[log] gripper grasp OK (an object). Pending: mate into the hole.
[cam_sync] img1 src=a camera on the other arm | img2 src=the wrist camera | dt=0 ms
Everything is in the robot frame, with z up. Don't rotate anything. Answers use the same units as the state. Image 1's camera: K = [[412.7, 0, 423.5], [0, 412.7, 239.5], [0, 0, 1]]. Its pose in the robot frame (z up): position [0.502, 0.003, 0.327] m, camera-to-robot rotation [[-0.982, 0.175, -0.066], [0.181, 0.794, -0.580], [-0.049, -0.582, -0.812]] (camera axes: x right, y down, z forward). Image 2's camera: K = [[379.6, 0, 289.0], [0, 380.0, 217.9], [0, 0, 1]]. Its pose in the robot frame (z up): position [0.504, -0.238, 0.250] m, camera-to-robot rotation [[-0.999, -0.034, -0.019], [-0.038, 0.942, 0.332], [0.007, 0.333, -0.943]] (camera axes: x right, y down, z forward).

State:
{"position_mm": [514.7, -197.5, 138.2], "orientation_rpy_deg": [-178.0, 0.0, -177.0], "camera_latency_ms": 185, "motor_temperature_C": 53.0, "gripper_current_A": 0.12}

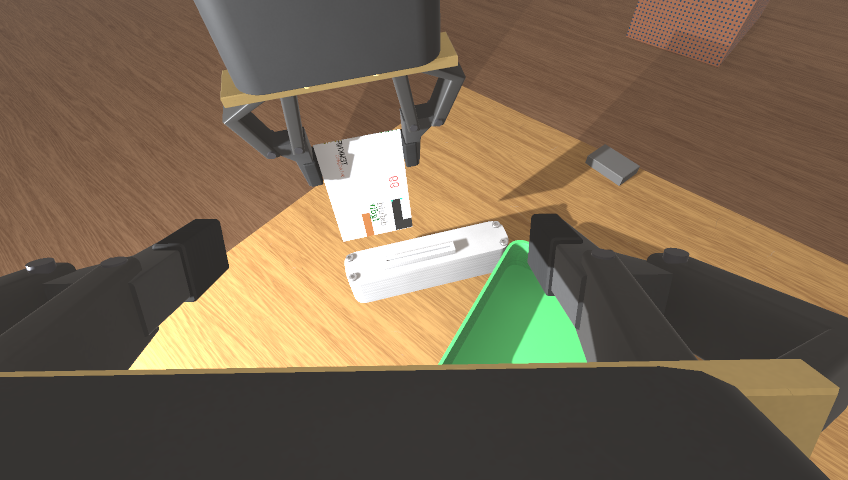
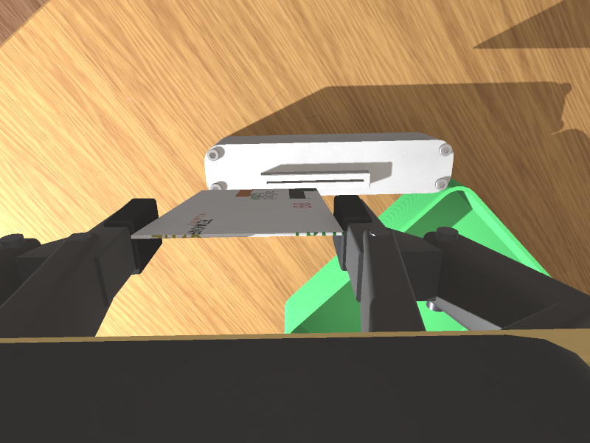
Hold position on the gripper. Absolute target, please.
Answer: [514.7, -197.5, 138.2]
